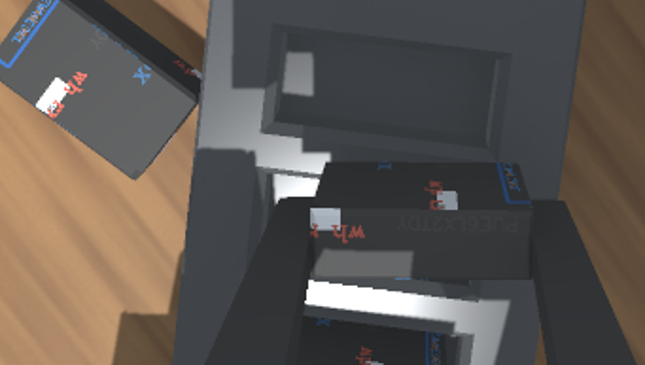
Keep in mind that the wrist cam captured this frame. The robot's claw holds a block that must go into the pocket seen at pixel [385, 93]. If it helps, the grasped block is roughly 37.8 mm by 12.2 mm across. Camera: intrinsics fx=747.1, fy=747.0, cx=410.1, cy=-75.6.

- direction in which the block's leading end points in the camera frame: [0.02, -0.08, 1.00]
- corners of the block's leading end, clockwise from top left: [330, 163], [513, 165], [512, 217], [330, 215]
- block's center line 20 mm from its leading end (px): [421, 241]
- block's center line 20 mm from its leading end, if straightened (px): [421, 241]

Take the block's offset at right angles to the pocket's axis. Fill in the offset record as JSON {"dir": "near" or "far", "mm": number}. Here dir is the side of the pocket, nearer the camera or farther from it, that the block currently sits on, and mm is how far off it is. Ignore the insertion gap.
{"dir": "far", "mm": 18.3}
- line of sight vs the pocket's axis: 17.4°
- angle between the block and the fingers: 16.8°
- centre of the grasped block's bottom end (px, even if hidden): [421, 190]
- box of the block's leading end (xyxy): [330, 163, 513, 217]
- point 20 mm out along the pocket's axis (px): [379, 128]

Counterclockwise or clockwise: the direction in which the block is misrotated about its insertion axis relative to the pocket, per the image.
counterclockwise

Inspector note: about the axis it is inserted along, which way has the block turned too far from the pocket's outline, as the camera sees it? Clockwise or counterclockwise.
counterclockwise
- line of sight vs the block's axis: 24.0°
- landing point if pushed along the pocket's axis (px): [421, 185]
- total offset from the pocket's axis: 20.2 mm
